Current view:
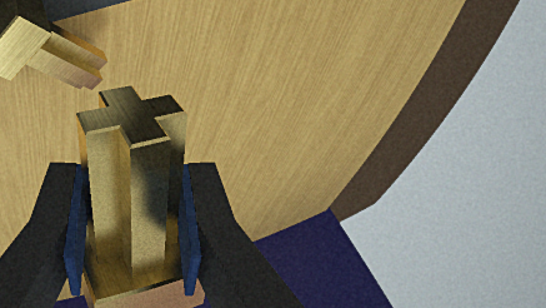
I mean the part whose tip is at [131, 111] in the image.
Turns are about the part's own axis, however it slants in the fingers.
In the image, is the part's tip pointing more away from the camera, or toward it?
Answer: toward
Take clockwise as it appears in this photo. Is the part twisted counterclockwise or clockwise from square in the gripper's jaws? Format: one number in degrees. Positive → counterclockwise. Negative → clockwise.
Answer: 19.6
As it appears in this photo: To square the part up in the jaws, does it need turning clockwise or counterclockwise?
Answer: clockwise
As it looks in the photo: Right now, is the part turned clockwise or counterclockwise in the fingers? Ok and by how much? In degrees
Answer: 19.6° counterclockwise
